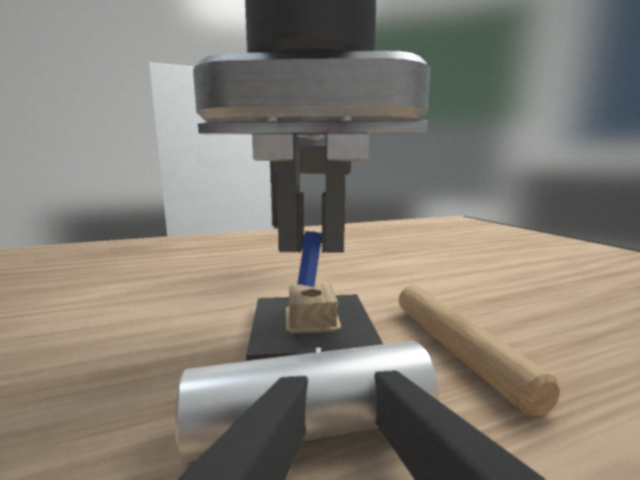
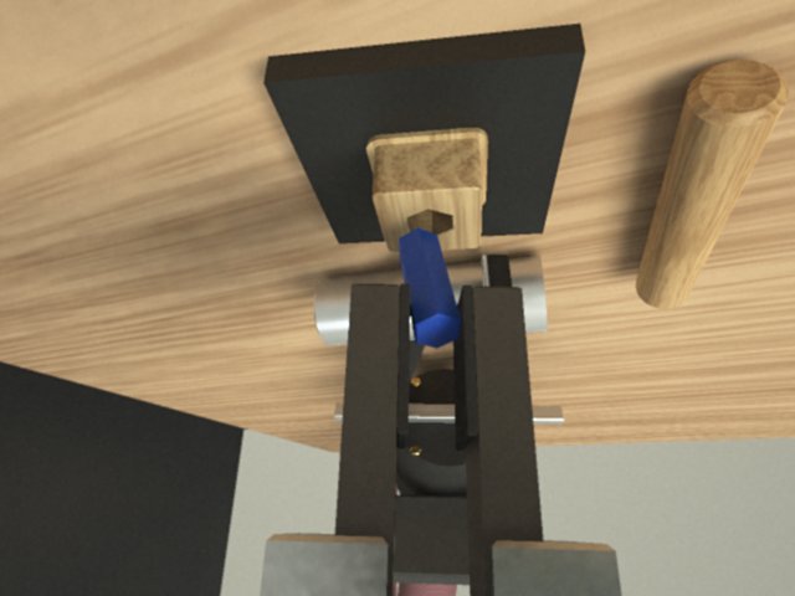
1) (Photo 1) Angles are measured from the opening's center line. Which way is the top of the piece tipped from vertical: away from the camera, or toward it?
away
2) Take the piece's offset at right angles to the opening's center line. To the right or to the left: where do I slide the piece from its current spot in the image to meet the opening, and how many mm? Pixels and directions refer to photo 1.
To the right, 3.2 mm
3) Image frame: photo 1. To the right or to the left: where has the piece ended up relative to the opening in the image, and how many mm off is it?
To the left, 3.2 mm
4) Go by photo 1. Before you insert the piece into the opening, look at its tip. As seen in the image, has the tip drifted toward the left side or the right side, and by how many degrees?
The left side, 9 degrees
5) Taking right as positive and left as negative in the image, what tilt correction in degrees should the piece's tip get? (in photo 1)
9°
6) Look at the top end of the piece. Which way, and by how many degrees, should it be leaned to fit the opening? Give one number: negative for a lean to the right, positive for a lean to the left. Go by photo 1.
+9°
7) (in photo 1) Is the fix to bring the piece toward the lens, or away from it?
Away from the lens, 2.0 mm.
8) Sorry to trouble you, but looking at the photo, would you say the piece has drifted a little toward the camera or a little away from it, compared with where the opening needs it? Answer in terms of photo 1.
toward
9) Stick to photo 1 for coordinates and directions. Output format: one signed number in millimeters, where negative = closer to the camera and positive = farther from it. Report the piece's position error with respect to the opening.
-2.0
